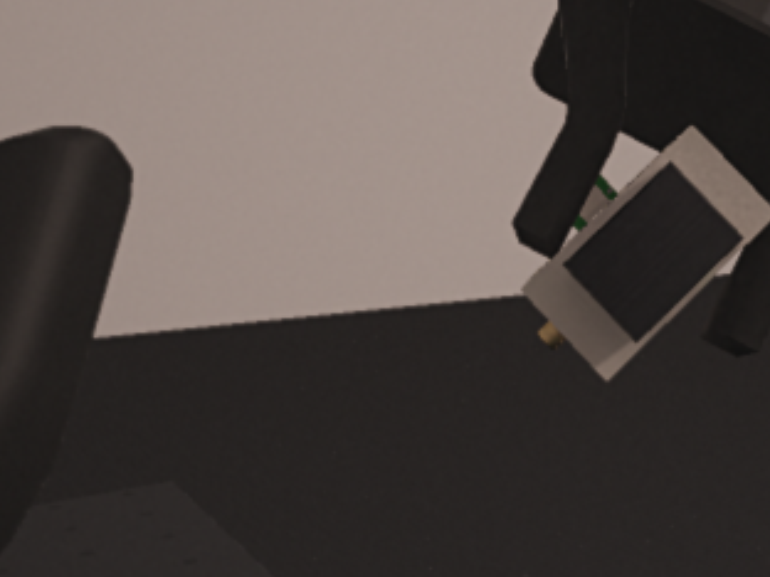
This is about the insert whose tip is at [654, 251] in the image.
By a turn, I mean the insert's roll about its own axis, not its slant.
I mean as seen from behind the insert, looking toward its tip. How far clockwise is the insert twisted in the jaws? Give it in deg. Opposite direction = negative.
-18.8
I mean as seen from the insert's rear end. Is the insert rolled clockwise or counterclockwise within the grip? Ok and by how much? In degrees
18.8 degrees counterclockwise
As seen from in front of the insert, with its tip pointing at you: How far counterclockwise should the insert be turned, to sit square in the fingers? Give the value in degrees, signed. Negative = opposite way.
18.8
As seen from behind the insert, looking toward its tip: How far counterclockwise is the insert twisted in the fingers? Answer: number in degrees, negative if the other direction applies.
18.8
